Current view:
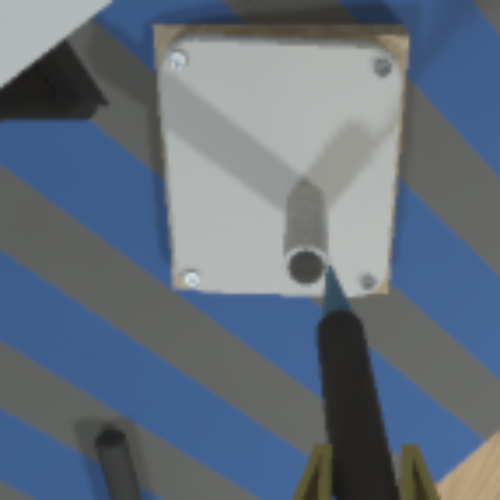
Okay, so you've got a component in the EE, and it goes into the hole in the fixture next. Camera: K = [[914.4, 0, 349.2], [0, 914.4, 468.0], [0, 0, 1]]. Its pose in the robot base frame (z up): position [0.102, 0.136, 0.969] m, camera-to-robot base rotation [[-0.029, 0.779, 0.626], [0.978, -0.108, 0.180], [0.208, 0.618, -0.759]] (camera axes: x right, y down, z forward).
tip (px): (329, 268)
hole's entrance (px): (306, 267)
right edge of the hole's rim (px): (324, 267)
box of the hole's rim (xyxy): [287, 250, 324, 284]
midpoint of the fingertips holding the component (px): (366, 467)
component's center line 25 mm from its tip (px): (336, 308)
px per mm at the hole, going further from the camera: 3.7
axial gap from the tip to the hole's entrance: 0.2 mm
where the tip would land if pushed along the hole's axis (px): (329, 267)
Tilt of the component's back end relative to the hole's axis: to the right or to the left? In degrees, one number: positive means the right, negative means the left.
2.5
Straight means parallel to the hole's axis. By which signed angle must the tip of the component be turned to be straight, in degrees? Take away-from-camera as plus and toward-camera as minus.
-5.5°
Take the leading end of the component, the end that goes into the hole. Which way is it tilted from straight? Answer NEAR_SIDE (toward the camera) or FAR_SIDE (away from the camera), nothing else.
FAR_SIDE
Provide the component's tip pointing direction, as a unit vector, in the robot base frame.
[0.10, 0.13, -0.99]
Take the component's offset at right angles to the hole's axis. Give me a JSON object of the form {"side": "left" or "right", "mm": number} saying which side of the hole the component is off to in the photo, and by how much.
{"side": "right", "mm": 5.9}
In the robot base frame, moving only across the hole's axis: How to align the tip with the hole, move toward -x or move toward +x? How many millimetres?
0.1 mm +x
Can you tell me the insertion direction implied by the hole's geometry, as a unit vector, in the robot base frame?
[0.00, 0.18, -0.98]
